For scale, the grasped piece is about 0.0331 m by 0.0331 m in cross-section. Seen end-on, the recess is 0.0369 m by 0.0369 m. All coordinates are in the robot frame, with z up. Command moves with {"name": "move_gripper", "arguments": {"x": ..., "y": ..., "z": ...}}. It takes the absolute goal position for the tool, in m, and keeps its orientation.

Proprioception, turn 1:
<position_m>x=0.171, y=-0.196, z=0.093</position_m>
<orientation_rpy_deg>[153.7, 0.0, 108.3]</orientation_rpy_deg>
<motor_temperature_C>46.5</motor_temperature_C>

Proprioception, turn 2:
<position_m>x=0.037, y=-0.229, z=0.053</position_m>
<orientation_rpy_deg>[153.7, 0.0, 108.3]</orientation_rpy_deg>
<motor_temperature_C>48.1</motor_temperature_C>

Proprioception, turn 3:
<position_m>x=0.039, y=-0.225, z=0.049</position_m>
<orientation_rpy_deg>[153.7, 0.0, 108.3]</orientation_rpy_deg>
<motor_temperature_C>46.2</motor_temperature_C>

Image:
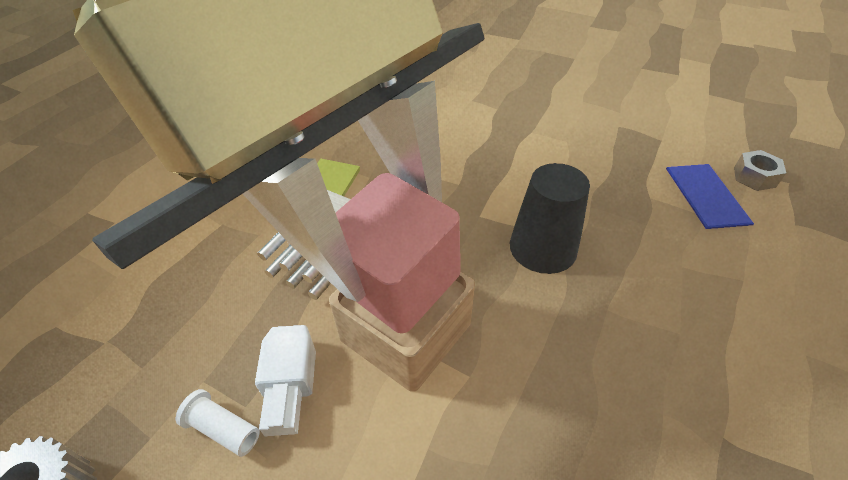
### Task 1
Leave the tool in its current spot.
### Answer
{"name": "move_gripper", "arguments": {"x": 0.039, "y": -0.225, "z": 0.049}}
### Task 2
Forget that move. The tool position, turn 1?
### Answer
x=0.171, y=-0.196, z=0.093
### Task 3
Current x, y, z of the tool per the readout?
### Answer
x=0.039, y=-0.225, z=0.049
